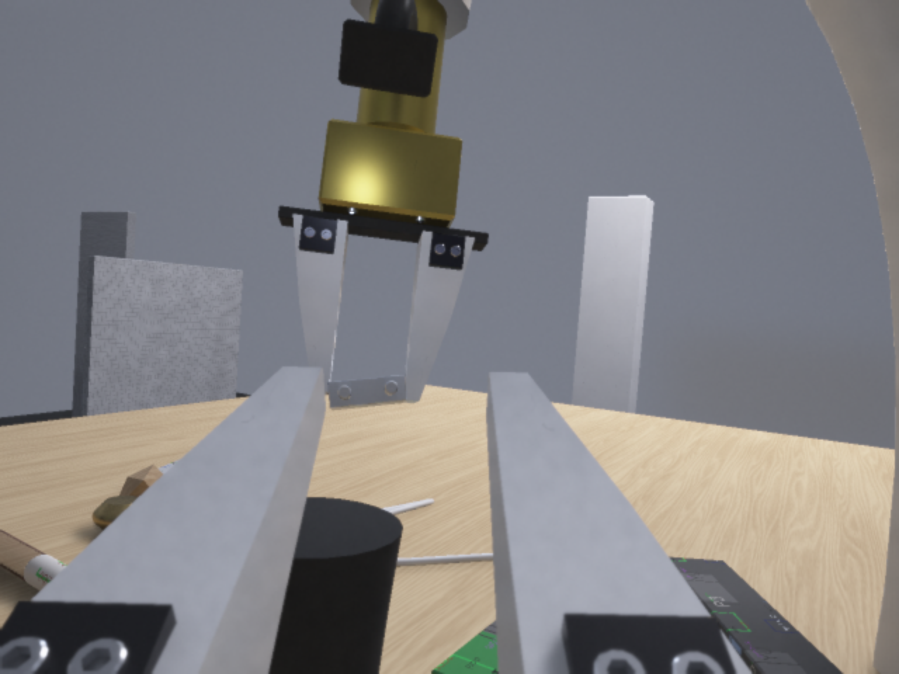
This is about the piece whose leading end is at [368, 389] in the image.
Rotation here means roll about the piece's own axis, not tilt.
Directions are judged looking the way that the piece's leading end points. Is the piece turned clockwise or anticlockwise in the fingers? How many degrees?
Clockwise, 12°
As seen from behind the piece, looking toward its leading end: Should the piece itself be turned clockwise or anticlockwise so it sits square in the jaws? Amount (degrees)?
Anticlockwise, 12°
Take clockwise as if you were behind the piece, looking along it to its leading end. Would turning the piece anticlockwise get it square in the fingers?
Yes
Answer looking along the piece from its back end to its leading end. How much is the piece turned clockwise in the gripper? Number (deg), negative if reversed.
12
